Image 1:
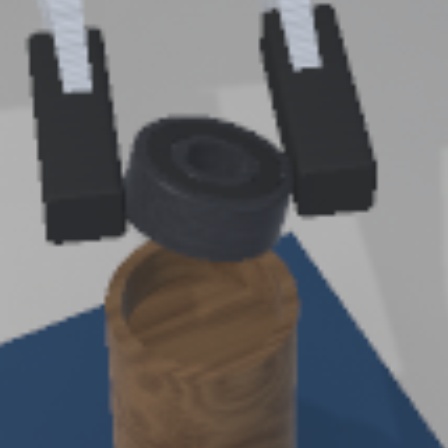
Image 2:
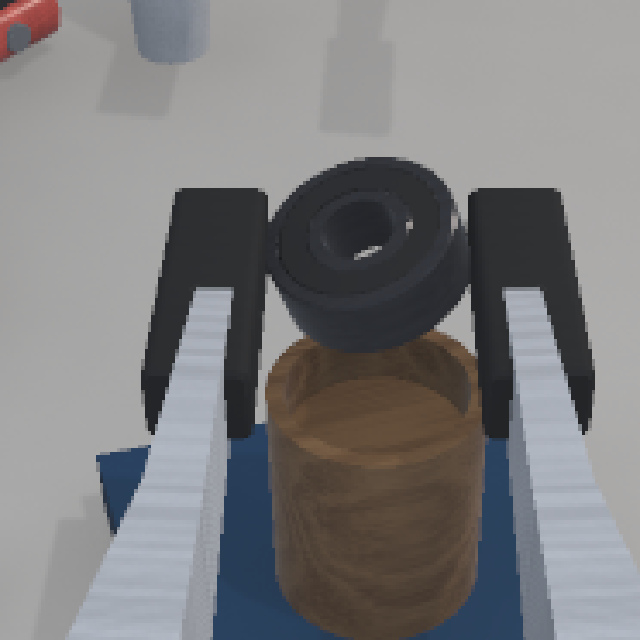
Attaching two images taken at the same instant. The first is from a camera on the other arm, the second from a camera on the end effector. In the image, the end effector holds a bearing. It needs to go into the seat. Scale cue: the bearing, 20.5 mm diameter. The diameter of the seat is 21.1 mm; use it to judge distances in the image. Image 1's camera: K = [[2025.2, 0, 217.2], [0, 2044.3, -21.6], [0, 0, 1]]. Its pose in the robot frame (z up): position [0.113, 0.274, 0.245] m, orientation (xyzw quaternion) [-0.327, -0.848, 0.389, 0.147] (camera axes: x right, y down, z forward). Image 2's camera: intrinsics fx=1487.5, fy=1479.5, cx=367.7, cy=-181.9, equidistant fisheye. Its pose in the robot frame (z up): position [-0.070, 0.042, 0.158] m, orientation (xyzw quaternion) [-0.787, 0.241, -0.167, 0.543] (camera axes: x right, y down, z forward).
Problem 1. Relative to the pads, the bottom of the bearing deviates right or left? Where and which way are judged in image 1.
Left

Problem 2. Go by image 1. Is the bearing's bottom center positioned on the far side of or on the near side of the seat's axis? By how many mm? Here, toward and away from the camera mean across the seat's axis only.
Near side, 0.1 mm

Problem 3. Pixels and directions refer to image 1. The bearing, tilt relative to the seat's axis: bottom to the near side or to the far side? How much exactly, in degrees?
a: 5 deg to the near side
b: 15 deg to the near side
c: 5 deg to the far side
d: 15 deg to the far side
b

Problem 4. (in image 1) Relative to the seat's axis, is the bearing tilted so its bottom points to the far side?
No
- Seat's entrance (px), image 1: (202, 300)
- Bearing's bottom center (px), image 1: (200, 212)
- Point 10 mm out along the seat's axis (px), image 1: (201, 248)
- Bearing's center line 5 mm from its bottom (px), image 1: (209, 178)
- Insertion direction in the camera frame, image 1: [0.01, 0.76, 0.65]
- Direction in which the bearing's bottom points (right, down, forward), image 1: [-0.23, 0.88, 0.43]
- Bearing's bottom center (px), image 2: (377, 274)
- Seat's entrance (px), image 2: (377, 389)
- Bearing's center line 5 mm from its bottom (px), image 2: (365, 245)
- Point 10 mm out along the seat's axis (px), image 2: (377, 322)
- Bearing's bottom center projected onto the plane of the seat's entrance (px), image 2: (377, 388)
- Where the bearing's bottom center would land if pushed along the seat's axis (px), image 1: (202, 301)
